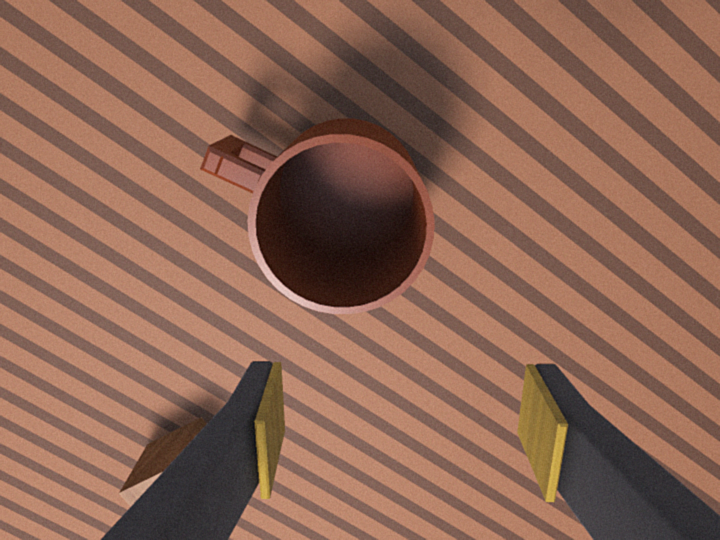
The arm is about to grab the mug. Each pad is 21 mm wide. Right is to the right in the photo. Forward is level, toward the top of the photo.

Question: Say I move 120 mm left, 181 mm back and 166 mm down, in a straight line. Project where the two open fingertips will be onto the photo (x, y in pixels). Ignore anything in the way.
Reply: [155, 482] and [246, 483]

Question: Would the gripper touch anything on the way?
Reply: Yes

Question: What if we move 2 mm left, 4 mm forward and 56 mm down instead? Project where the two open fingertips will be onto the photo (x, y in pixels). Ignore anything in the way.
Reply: [301, 295] and [475, 297]

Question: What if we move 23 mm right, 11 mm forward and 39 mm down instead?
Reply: [369, 297] and [562, 299]
